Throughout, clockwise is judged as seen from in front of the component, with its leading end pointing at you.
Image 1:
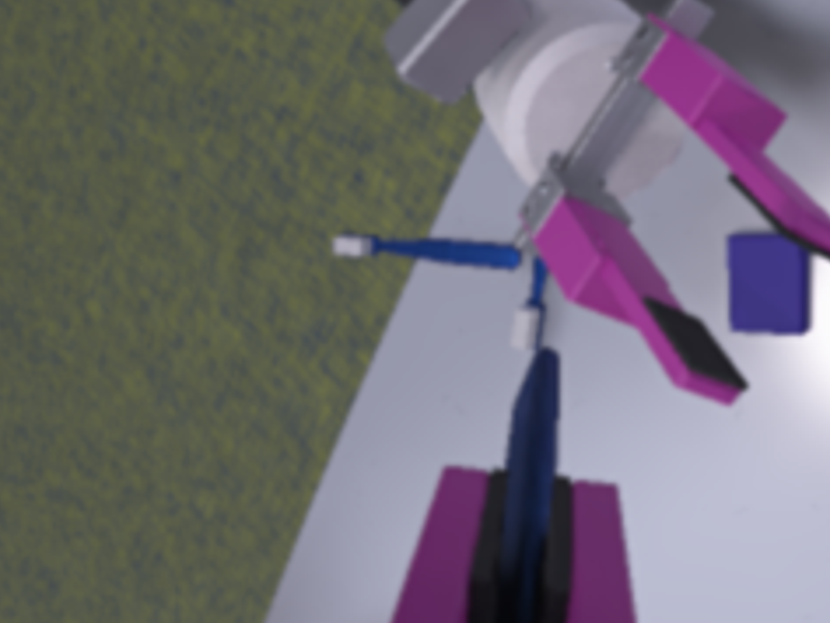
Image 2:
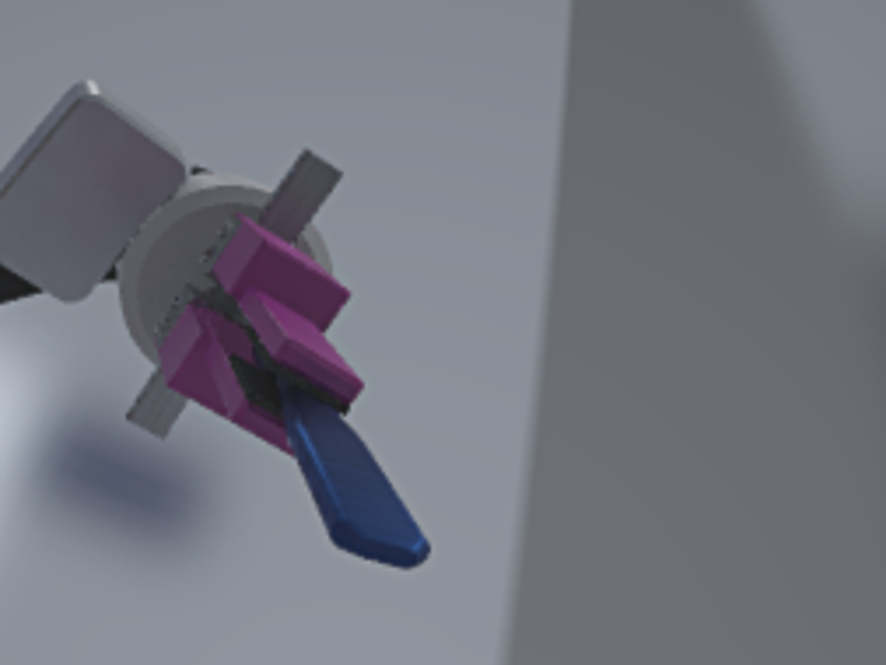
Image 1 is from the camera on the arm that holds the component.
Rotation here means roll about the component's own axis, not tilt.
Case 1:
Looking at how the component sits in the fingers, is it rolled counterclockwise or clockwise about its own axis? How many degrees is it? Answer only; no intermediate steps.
16° counterclockwise

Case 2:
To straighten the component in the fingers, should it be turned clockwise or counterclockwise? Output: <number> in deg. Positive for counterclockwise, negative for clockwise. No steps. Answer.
-16
